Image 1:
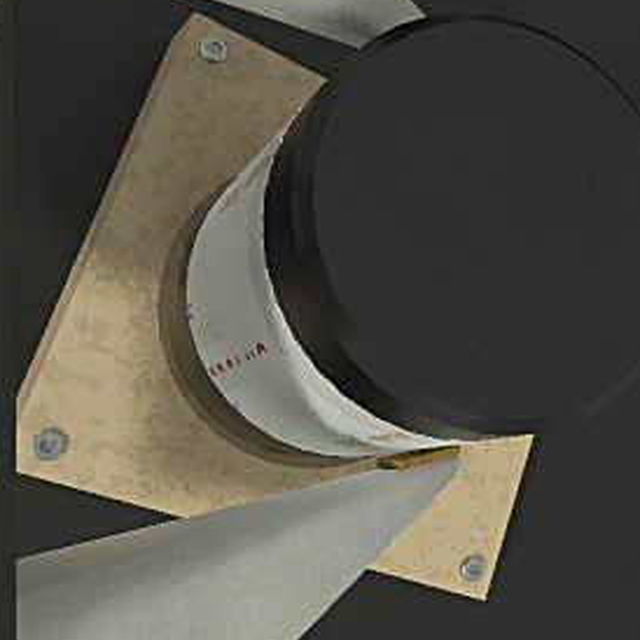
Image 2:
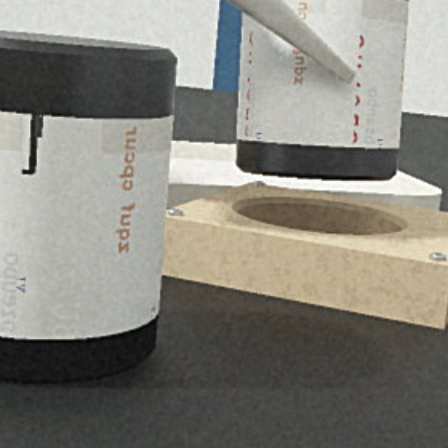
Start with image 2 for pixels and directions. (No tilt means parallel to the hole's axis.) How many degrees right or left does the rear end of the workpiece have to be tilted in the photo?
3° right.

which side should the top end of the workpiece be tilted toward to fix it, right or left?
right

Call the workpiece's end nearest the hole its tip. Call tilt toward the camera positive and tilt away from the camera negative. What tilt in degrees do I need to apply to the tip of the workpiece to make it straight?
-5°

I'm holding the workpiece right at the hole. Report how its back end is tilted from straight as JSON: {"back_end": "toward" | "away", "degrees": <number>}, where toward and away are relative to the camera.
{"back_end": "away", "degrees": 5}

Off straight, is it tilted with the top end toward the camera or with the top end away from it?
Top away

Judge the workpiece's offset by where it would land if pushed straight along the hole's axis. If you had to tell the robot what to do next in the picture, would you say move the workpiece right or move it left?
I'd say move it right.

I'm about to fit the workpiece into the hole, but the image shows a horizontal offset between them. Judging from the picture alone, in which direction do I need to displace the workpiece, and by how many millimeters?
Right, 2.9 mm.

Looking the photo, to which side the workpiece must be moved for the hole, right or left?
Right
